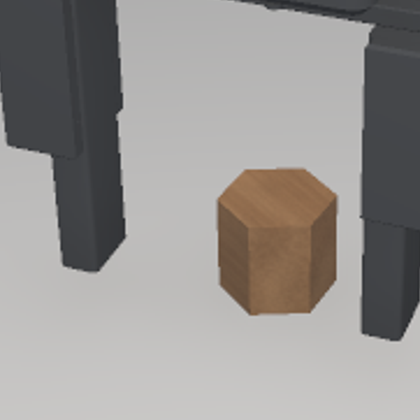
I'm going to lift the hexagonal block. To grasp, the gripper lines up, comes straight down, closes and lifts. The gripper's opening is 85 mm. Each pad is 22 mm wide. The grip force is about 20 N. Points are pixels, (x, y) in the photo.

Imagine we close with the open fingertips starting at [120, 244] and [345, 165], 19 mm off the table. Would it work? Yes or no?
No
